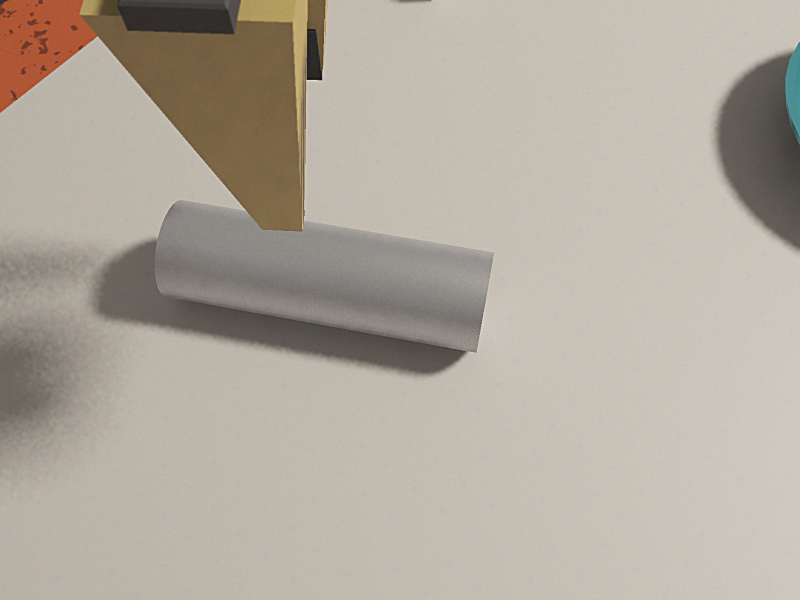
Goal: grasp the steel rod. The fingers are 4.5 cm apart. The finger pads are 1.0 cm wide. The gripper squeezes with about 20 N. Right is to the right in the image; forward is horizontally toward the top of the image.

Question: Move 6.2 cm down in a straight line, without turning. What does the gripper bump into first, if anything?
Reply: Nothing
